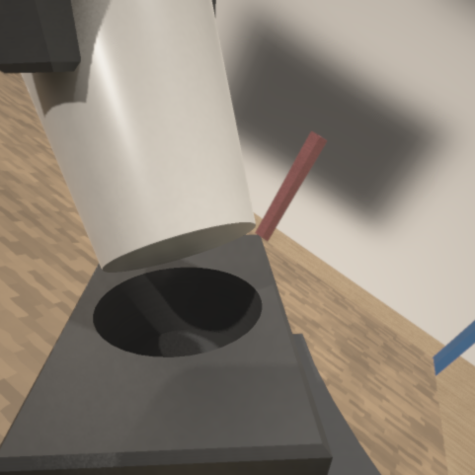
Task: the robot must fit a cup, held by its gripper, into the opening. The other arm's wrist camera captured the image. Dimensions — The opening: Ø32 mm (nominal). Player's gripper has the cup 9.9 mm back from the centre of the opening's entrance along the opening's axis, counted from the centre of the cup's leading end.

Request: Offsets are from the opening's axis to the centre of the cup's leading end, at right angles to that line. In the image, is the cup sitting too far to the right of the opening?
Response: Yes
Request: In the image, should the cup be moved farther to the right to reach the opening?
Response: No
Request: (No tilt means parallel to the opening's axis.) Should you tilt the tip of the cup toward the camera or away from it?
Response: away
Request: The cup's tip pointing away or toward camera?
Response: toward
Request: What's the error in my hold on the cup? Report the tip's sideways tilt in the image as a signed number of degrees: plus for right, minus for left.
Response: 11.1°
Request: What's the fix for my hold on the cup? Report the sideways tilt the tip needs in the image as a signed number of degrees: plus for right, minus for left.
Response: -11.1°
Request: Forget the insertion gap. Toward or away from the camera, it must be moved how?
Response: Toward the camera
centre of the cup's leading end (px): (180, 249)
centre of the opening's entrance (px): (178, 304)
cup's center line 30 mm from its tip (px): (125, 67)
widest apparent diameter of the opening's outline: 169 px
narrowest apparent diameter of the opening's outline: 89 px
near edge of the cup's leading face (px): (168, 238)
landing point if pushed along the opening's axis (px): (185, 298)
